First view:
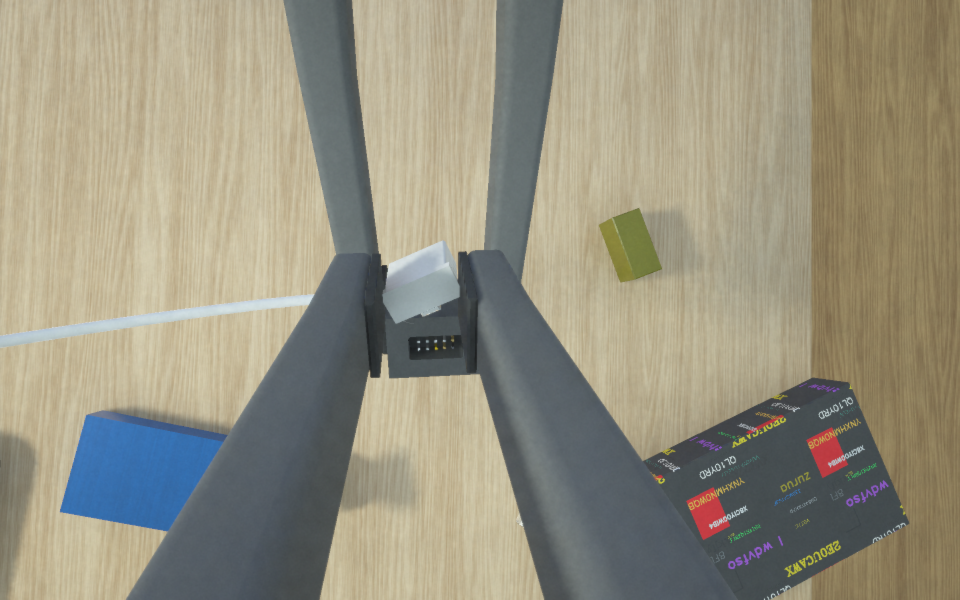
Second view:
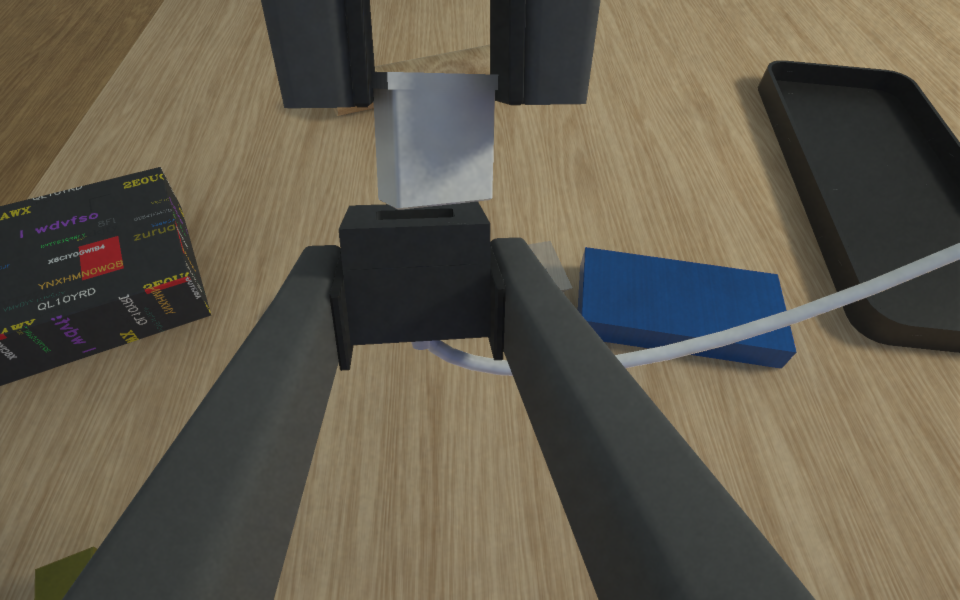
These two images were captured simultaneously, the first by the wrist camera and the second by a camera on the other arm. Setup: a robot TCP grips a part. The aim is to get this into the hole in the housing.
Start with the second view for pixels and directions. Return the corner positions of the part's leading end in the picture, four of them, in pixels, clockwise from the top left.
[376, 200], [468, 191], [494, 200], [397, 210]
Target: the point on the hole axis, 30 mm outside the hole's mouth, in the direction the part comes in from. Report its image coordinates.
[406, 52]
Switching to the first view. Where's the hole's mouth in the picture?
[436, 347]
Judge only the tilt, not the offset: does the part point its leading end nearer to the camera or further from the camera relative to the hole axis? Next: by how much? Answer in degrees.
0 deg
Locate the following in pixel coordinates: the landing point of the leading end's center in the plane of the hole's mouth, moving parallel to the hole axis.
[422, 250]
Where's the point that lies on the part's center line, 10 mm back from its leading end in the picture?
[422, 281]
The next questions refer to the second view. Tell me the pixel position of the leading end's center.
[436, 200]
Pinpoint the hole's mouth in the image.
[414, 213]
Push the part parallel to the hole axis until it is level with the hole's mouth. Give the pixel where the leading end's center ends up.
[438, 259]
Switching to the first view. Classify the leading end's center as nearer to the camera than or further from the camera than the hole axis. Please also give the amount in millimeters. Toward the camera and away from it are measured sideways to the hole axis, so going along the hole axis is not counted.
30.6 mm nearer
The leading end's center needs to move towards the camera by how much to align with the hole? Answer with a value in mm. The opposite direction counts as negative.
-30.6
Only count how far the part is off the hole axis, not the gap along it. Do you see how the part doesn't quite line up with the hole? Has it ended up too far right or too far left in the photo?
It's ended up too far left.
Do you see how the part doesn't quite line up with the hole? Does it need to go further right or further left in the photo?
It needs to go further right.
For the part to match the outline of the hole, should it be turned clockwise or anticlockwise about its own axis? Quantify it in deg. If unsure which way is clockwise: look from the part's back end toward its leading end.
24 deg clockwise
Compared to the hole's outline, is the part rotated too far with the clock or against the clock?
against
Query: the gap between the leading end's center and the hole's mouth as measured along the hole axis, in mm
9.1
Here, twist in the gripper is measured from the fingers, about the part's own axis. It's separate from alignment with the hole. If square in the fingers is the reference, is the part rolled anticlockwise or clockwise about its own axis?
Anticlockwise
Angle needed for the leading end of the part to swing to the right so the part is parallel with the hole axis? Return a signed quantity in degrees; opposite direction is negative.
-2
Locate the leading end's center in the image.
[422, 264]
